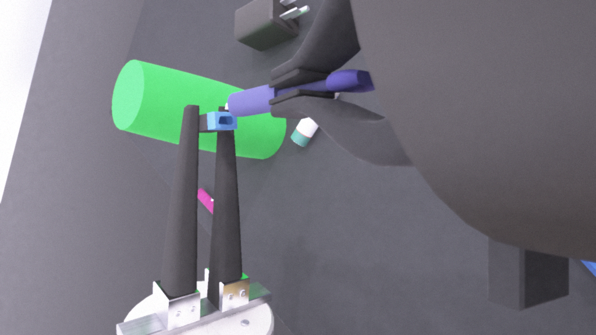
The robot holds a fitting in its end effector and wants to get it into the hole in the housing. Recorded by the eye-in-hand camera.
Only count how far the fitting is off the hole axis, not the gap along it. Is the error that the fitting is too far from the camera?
No
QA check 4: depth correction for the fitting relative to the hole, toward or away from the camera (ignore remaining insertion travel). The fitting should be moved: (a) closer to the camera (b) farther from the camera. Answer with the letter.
b
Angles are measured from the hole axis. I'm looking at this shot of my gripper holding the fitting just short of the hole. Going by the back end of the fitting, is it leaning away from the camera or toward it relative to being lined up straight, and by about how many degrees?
Away from the camera, 6°
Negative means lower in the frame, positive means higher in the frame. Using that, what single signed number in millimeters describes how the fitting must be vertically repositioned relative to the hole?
-6 mm
